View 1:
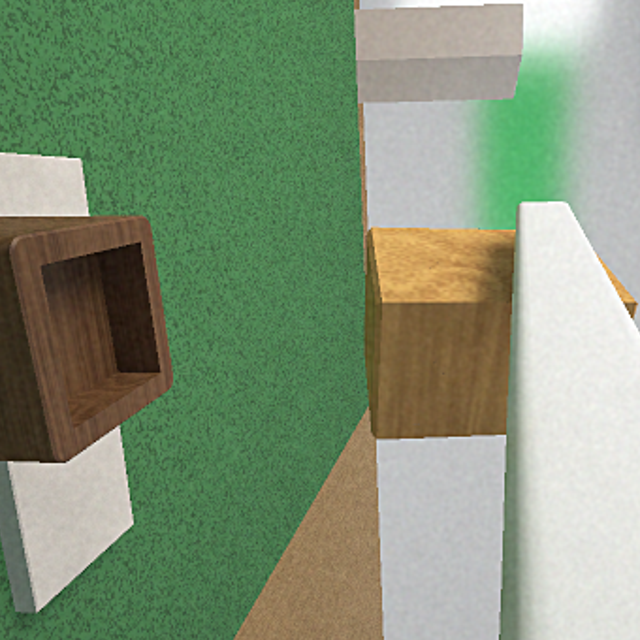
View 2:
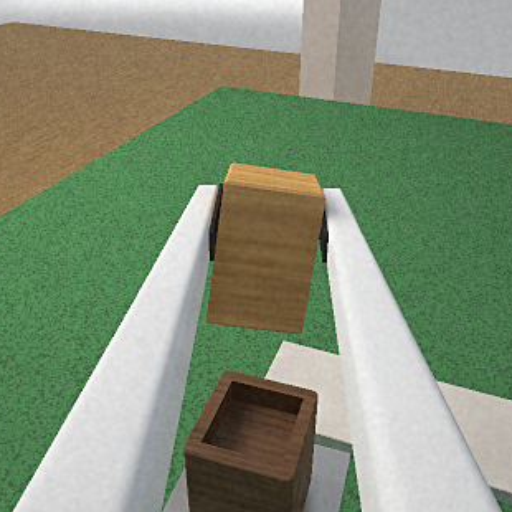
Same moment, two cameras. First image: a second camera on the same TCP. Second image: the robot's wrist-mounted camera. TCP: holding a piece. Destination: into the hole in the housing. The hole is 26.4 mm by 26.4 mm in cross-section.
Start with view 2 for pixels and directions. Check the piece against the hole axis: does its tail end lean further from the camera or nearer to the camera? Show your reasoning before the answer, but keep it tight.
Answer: If it were straight, the piece would be seen about 51° from end-on
It's seen about 64° from end-on
Its tail end leans 64 - 51 = 13° further from the camera, so its leading end points nearer to the camera
=> further
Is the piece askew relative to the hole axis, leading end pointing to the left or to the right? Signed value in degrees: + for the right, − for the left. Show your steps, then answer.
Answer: Leading end at [254, 308]
30 mm back along its center line: [270, 209]
If it were straight, that would be at [255, 218]
The difference has a component of 15.0 px to the right
At about 3.72 px/mm, that's 15.0 / 3.72 = 4.0 mm
Its tail end leans asin(4.0 / 30) = 8° that way, so its leading end points to the left
=> -8
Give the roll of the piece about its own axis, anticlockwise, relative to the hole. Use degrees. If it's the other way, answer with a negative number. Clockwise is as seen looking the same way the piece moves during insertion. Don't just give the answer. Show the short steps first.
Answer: Across its leading end, its midline runs from [213, 303] to [295, 313]
Matched to the hole, that would run from [216, 298] to [294, 319]
So it's rolled about 17° anticlockwise
=> +17
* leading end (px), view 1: [368, 329]
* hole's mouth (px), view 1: [109, 327]
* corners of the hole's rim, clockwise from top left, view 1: [40, 265], [140, 241], [160, 373], [73, 429]
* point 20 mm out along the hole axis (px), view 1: [219, 328]
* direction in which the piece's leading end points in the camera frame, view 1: [-0.99, 0.01, -0.17]
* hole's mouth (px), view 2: [254, 419]
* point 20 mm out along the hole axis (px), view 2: [255, 374]
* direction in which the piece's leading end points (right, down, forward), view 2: [-0.16, 0.96, 0.23]
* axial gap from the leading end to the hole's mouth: 46.1 mm
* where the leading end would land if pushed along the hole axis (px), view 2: [254, 419]
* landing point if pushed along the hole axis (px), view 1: [109, 326]
